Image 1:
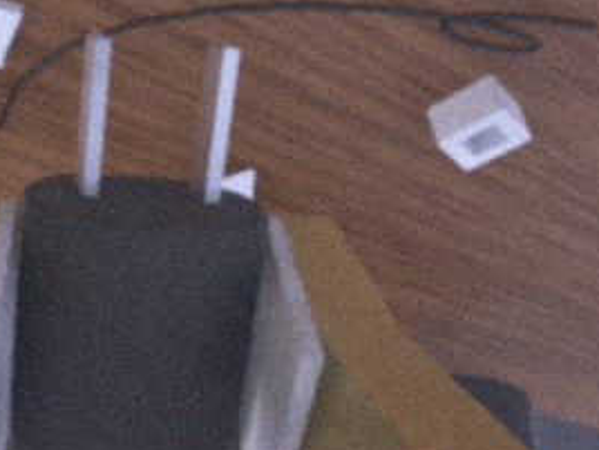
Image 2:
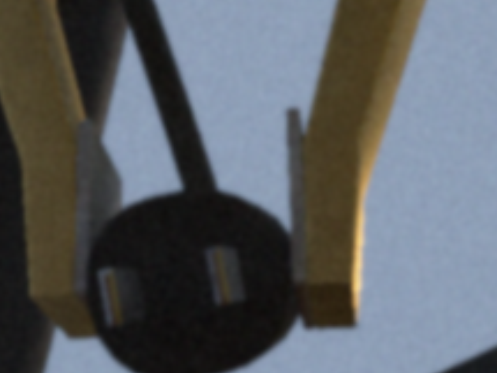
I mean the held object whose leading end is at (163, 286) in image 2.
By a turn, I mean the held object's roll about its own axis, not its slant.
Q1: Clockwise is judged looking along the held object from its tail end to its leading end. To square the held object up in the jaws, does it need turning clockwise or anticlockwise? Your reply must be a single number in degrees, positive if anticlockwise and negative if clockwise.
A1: 8.4
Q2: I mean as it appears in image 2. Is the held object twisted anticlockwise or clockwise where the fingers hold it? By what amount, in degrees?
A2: anticlockwise, 8.4°
